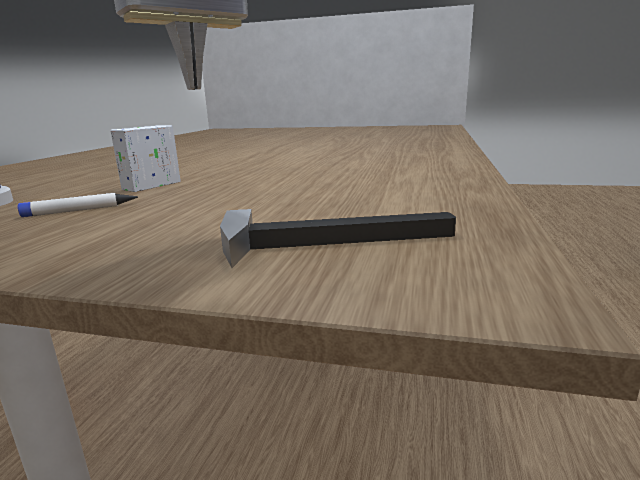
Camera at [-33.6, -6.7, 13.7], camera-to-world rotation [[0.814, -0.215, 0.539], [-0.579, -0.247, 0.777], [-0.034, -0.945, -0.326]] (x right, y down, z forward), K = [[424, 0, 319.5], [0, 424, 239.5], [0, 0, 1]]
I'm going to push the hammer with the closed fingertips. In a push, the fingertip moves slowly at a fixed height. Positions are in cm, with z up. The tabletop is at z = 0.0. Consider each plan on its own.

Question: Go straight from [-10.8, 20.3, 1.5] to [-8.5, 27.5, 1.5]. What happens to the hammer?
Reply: It slides, and turns counterclockwise by about 25° (seen from above).

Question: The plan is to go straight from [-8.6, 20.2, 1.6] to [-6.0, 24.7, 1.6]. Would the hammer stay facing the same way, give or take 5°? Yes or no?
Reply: No

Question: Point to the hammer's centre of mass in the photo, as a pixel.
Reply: [250, 232]
